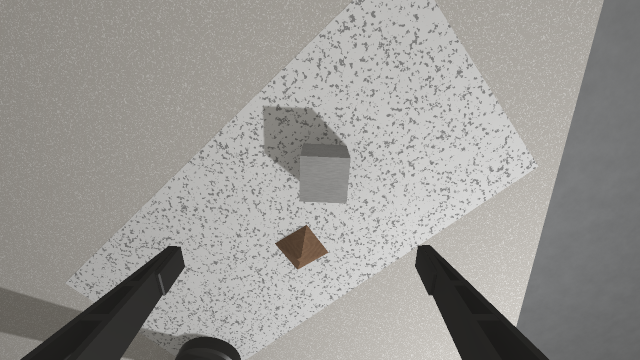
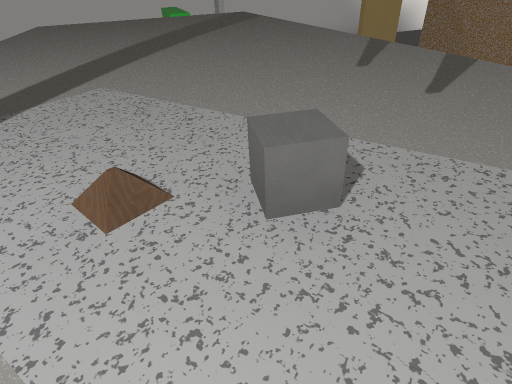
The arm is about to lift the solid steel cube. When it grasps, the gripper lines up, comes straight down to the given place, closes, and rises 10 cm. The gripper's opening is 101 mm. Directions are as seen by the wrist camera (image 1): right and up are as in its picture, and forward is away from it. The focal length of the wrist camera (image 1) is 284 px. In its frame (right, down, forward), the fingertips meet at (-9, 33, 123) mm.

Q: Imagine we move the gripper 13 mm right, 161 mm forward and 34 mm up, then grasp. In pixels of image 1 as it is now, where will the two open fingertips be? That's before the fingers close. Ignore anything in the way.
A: (273, 178) and (374, 178)

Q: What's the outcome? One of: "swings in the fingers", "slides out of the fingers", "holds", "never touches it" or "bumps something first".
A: holds

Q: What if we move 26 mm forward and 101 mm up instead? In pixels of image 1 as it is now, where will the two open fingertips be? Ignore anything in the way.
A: (207, 51) and (399, 50)

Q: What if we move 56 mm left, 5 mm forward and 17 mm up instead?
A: (65, 215) and (287, 215)

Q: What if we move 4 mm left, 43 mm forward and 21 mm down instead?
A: (211, 272) and (383, 271)

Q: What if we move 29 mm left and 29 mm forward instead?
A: (155, 241) and (342, 241)

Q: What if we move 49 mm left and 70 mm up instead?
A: (71, 95) and (303, 93)

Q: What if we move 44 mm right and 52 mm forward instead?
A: (294, 233) and (457, 233)

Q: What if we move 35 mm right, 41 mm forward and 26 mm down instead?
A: (277, 282) and (452, 282)
